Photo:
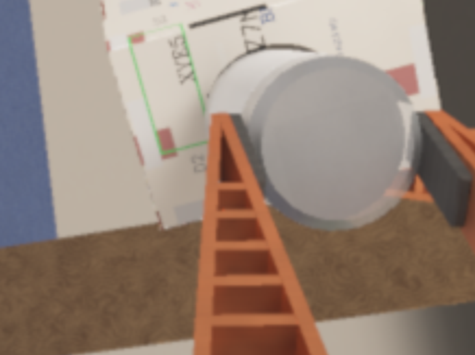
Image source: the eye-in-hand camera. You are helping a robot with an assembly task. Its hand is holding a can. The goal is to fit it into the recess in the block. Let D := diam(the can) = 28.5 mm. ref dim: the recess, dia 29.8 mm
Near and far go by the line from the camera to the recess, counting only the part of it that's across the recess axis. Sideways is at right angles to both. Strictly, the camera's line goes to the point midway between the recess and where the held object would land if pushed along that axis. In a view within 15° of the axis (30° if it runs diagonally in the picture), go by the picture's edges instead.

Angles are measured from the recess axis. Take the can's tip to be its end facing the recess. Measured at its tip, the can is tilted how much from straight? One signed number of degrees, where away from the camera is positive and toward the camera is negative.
+20°
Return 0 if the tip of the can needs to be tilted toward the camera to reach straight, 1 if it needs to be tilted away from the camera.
0
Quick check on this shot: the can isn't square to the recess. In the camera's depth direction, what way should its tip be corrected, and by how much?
Toward the camera, 20°
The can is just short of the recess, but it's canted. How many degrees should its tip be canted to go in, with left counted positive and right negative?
-9°
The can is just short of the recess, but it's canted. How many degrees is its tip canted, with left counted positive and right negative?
+9°
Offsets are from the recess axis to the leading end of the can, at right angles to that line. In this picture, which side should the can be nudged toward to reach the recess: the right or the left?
It should be nudged toward the right.
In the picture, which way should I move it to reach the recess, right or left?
right
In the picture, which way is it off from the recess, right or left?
left
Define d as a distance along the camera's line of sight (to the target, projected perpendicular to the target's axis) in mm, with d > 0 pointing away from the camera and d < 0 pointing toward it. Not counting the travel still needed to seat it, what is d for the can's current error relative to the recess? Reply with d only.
-1.0
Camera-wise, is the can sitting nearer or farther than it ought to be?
nearer
